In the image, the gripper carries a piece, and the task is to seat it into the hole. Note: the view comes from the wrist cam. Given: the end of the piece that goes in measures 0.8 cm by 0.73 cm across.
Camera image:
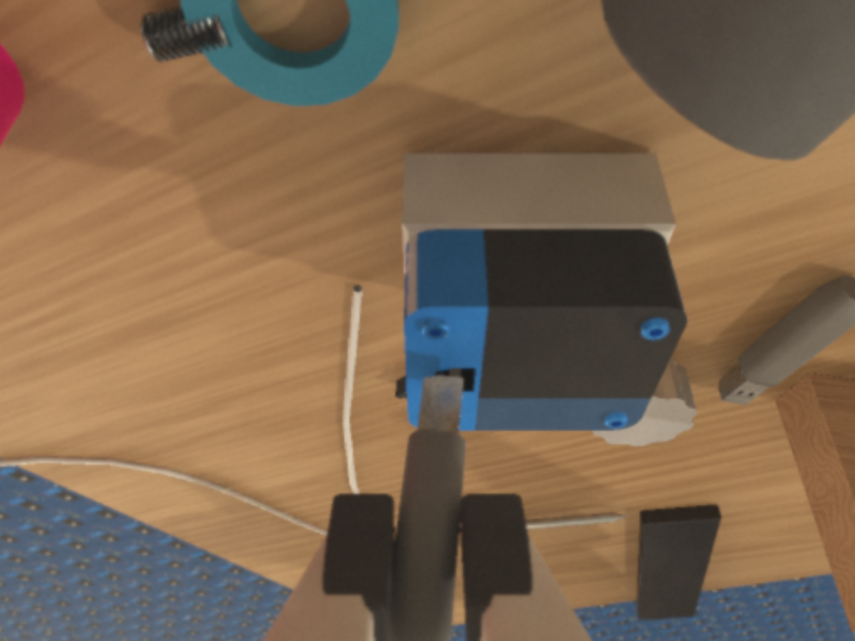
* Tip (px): [443, 386]
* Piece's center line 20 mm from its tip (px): [432, 485]
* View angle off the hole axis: 58 degrees
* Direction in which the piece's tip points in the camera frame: [0.10, -0.79, 0.60]
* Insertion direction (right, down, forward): [0.00, -0.80, 0.60]
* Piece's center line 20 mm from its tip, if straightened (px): [444, 486]
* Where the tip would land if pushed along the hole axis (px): [442, 372]

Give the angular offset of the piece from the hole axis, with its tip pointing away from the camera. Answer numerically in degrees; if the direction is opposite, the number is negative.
0

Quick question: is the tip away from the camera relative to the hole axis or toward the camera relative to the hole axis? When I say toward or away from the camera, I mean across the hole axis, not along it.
Toward

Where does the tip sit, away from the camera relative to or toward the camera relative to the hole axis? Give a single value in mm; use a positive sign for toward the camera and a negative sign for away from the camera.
+2.8

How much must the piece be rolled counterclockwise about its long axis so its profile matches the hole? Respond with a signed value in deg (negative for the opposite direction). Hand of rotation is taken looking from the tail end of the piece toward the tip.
0

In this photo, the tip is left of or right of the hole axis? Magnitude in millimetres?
2.3 mm left
